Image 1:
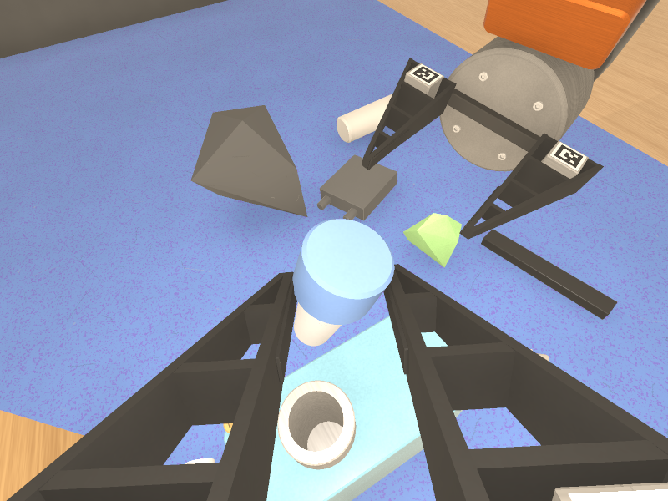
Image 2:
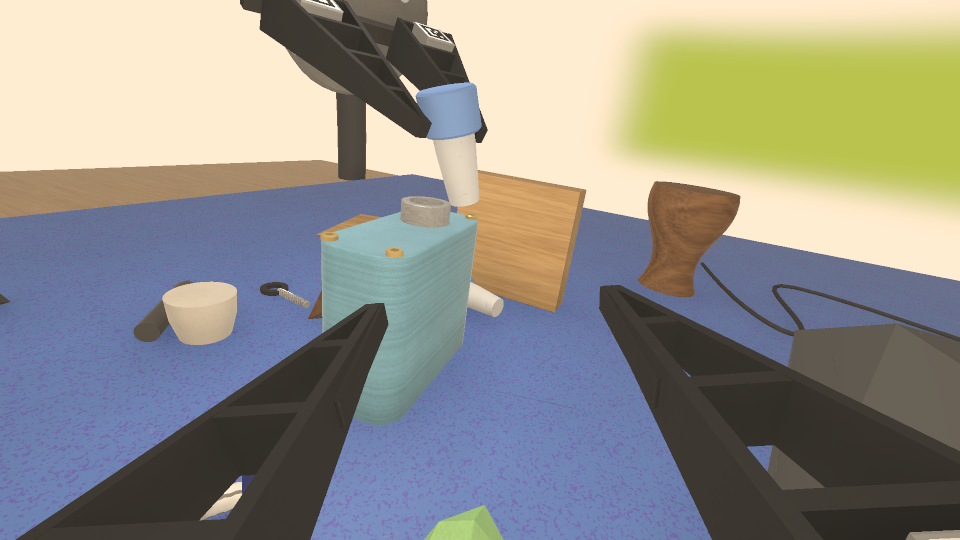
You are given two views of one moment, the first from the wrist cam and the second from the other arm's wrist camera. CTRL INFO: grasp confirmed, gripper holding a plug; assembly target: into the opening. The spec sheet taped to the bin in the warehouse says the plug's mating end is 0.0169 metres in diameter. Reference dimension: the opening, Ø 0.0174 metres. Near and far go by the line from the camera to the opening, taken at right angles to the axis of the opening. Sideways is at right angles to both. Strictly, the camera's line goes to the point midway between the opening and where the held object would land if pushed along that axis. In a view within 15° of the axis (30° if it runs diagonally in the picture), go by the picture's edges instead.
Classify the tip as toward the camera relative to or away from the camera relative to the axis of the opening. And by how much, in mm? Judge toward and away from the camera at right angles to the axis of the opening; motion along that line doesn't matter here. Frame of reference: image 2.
toward, 21.9 mm

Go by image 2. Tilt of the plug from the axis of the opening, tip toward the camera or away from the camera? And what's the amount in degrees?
away, 10°

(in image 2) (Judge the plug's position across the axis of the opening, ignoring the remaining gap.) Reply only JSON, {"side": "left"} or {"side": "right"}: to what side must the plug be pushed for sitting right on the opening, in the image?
{"side": "left"}

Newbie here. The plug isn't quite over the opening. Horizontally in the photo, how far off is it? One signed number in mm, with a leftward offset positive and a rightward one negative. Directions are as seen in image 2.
-17.5 mm
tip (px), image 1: [312, 327]
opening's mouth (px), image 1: [315, 419]
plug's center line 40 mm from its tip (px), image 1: [343, 266]
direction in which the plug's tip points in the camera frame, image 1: [-0.23, 0.57, 0.79]
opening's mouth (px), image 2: [426, 201]
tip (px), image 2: [464, 200]
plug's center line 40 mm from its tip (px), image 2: [448, 104]
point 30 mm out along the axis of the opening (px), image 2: [431, 137]
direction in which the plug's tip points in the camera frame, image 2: [0.14, 0.85, 0.51]
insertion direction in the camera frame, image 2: [-0.12, 0.93, 0.34]
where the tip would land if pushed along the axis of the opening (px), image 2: [463, 215]
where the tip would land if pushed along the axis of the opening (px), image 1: [315, 335]
